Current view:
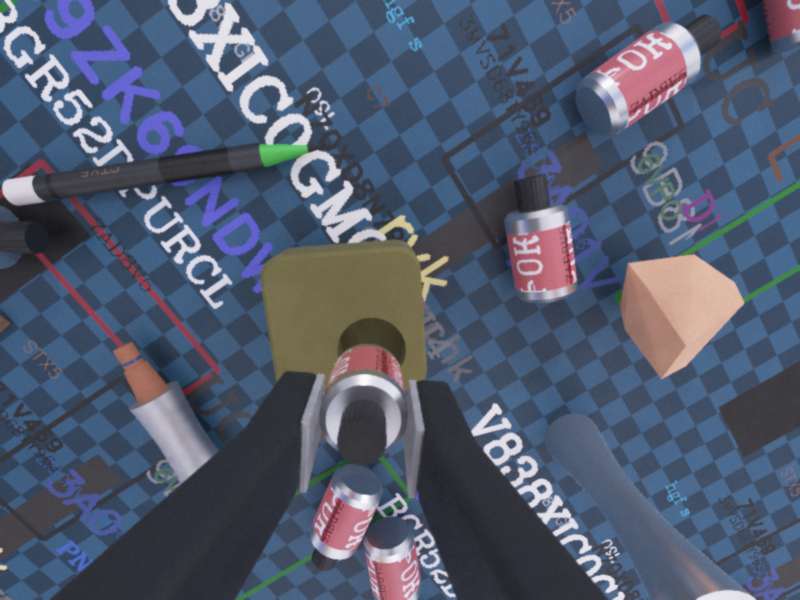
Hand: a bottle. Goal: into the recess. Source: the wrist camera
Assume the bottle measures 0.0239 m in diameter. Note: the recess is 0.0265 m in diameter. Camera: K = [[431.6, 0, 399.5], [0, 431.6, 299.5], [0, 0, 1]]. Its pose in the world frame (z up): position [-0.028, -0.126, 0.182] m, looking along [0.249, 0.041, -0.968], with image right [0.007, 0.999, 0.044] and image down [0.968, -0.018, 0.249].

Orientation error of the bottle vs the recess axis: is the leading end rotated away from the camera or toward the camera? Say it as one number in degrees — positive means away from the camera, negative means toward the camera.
5.2
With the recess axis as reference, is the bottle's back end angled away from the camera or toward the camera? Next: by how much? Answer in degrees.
Toward, 5.2°
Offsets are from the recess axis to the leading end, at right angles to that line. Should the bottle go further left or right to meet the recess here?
right
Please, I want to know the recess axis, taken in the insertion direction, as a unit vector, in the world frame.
[0.00, 0.00, -1.00]
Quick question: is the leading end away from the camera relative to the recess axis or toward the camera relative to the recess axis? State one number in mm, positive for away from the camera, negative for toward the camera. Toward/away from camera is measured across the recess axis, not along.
2.3
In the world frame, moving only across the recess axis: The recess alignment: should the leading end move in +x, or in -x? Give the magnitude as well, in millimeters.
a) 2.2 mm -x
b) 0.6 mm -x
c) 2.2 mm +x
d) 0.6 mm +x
a
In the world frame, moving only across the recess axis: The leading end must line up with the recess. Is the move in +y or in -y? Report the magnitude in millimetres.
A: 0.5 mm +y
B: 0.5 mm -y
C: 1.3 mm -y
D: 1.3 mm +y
D
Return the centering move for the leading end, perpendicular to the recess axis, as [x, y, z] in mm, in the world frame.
[-2.2, 1.3, 0.0]
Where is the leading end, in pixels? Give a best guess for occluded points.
(367, 375)
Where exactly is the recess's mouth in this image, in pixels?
(371, 350)
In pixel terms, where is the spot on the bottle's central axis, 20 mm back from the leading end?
(365, 397)
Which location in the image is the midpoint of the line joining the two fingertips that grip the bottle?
(364, 405)
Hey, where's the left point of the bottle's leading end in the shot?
(338, 374)
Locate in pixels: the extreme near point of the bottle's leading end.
(368, 347)
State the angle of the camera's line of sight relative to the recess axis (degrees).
21.1°
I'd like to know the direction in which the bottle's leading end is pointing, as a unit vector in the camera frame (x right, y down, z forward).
[-0.05, -0.16, 0.99]
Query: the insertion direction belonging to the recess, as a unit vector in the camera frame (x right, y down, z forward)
[-0.04, -0.25, 0.97]
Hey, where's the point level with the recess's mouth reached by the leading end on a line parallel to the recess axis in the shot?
(368, 355)
